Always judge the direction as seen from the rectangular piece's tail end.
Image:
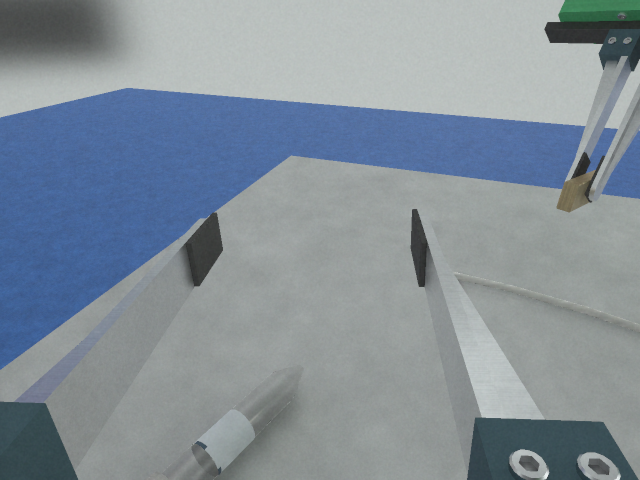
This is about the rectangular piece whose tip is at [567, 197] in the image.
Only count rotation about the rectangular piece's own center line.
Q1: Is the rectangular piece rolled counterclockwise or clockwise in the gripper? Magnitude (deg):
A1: counterclockwise, 3°
